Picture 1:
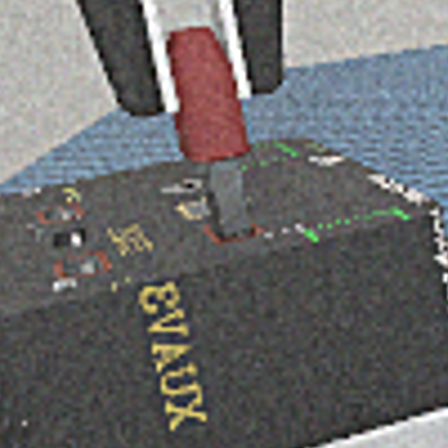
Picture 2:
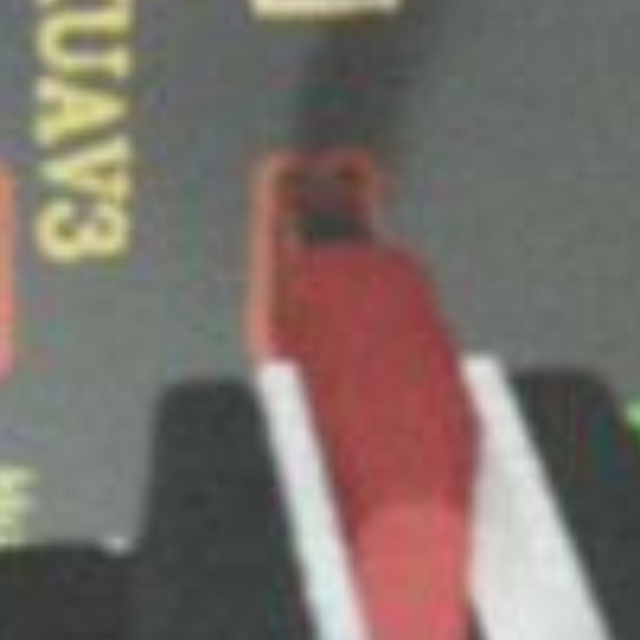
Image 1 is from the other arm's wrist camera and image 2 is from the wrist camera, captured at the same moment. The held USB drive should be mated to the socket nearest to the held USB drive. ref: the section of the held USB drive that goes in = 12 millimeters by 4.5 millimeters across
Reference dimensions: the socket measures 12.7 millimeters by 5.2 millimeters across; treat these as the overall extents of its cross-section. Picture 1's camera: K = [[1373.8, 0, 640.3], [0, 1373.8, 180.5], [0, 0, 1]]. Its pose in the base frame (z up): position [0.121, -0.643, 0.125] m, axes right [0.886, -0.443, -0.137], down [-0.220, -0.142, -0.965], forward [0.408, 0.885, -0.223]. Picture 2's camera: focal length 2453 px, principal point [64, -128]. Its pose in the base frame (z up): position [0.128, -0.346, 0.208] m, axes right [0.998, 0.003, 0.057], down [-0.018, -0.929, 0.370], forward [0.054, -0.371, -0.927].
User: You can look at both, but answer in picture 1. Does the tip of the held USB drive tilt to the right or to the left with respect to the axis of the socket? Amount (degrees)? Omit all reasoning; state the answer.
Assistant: 0°
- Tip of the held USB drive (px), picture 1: [231, 227]
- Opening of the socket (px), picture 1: [232, 230]
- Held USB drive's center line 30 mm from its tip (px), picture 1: [191, 39]
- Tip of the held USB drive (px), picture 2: [315, 264]
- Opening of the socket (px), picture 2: [313, 260]
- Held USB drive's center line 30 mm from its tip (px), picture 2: [406, 575]
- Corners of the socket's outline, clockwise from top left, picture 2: [275, 170], [360, 167], [351, 347], [268, 349]
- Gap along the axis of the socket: 0.0006 m
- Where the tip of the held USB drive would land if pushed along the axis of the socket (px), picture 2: [313, 260]
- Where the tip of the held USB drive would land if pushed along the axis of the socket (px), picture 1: [232, 230]
